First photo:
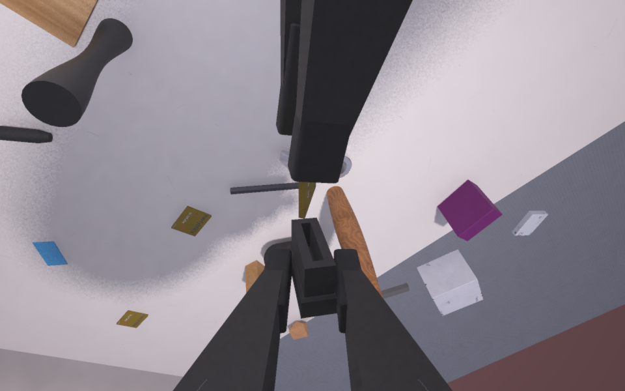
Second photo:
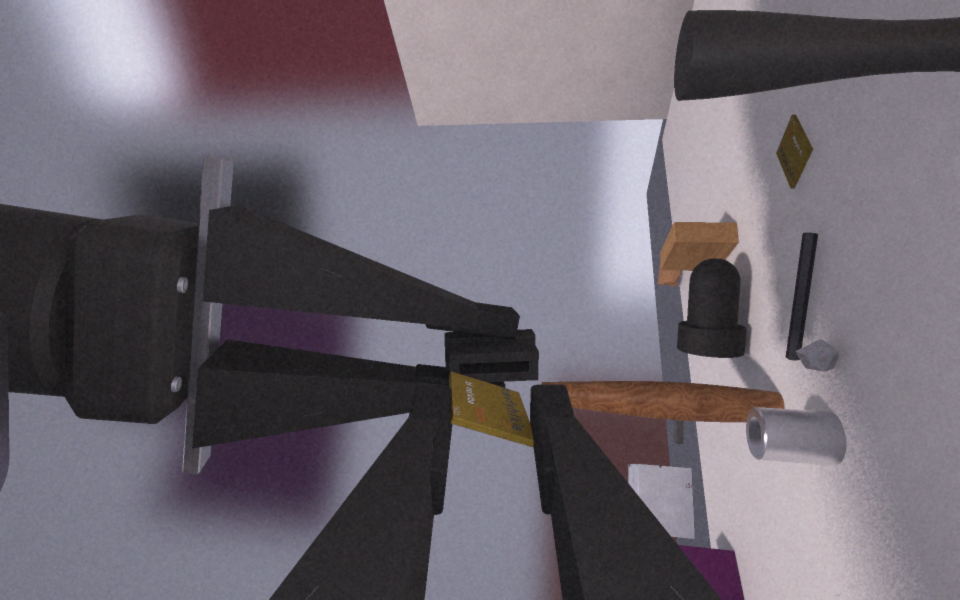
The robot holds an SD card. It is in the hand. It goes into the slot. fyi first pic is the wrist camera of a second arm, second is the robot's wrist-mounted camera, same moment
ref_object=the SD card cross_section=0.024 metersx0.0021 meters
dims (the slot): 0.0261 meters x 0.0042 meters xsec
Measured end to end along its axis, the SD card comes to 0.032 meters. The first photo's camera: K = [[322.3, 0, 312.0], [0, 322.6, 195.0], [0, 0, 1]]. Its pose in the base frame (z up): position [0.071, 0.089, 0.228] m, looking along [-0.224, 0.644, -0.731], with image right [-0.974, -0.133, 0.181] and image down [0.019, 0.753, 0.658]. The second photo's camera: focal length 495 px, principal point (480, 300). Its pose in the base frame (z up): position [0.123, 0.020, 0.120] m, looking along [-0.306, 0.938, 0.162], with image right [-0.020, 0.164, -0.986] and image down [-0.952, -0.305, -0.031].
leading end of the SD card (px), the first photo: (308, 201)
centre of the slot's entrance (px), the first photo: (311, 240)
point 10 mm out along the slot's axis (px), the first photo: (311, 219)
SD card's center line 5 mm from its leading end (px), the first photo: (308, 188)
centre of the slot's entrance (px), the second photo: (494, 367)
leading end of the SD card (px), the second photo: (484, 384)
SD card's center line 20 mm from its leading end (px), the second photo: (489, 412)
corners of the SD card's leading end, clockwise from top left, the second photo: (450, 371), (518, 392), (516, 397), (448, 376)
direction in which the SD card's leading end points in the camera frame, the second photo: [-0.08, -0.24, 0.97]
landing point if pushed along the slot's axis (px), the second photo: (479, 361)
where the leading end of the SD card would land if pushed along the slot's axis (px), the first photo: (307, 249)
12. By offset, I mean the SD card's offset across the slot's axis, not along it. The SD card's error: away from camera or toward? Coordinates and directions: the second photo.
Toward the camera.
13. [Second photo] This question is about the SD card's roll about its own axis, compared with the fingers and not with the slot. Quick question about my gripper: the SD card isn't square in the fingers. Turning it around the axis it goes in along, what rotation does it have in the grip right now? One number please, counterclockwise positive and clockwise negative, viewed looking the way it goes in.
-21°
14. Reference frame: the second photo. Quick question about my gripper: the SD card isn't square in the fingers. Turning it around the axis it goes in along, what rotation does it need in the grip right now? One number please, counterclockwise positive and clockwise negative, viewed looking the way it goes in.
21°
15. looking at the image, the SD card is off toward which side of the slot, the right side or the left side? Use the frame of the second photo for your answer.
the left side
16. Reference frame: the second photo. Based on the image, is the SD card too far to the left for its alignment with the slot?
Yes
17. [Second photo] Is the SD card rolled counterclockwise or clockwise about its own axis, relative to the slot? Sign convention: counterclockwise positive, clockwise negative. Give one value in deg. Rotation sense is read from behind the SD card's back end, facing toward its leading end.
-21
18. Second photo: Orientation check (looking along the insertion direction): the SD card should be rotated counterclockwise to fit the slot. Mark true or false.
True
